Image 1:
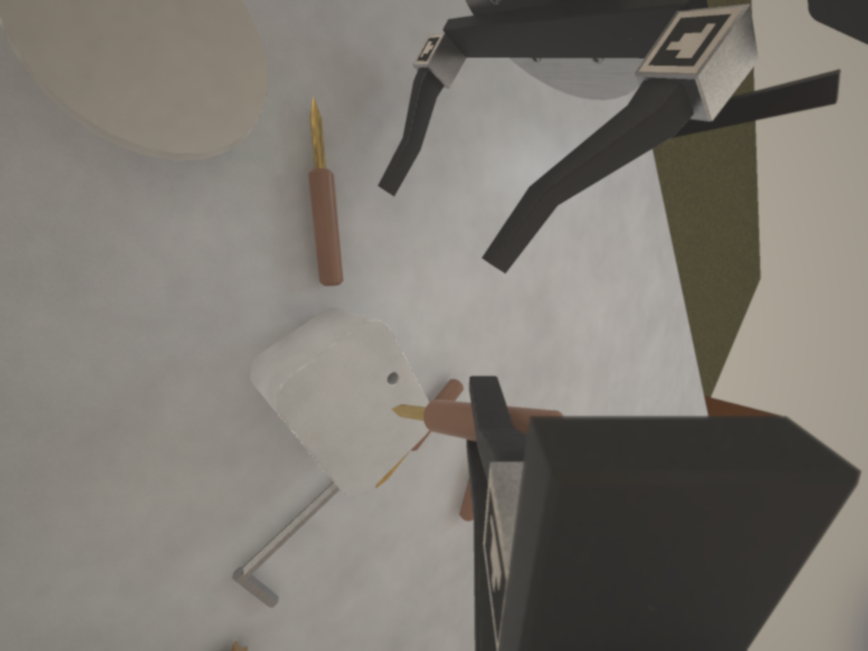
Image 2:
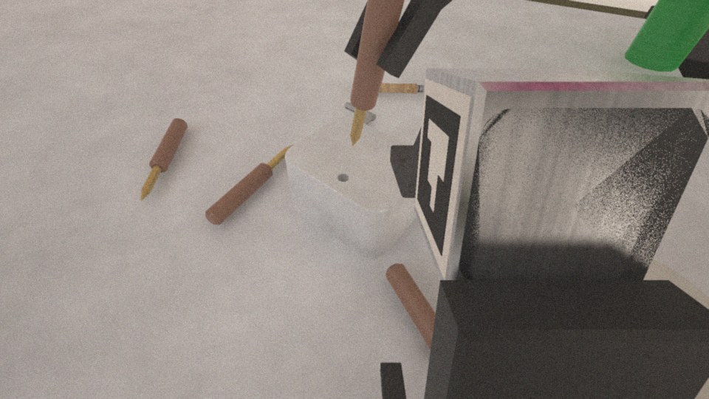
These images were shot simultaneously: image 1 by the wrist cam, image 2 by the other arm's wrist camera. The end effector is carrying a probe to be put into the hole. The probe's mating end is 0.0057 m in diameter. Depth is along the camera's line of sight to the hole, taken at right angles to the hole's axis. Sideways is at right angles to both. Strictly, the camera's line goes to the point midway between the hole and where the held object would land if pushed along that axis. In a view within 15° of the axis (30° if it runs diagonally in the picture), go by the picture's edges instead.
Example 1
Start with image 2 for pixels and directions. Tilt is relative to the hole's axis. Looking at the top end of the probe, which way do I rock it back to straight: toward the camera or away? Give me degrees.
Away from the camera, 14°
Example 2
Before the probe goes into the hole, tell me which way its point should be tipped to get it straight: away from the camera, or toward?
Toward
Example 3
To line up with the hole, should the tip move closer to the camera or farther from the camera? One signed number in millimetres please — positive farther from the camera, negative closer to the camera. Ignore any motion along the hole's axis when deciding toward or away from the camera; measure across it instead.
-11.6
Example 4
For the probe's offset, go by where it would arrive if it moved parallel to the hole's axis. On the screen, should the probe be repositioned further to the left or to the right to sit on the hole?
It should be repositioned further to the left.
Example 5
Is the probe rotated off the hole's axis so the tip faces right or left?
Left
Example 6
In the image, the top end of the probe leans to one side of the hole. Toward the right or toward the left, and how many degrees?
Toward the right, 7°
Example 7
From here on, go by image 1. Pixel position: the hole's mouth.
(393, 378)
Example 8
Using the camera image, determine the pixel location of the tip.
(392, 409)
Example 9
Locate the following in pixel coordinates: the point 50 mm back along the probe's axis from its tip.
(464, 420)
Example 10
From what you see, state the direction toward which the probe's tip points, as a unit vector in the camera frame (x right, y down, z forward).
[-0.59, 0.11, 0.80]
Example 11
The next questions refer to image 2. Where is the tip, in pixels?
(353, 145)
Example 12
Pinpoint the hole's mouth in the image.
(343, 177)
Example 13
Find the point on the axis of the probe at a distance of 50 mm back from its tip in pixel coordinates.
(369, 72)
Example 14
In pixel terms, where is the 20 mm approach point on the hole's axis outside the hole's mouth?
(343, 148)
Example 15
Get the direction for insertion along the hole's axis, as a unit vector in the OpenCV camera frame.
[-0.03, 0.67, 0.74]
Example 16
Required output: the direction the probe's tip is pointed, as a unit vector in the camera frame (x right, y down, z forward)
[-0.14, 0.47, 0.87]
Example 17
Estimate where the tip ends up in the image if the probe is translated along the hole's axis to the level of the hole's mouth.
(352, 163)
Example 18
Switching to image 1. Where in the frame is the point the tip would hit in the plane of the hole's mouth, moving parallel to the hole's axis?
(377, 399)
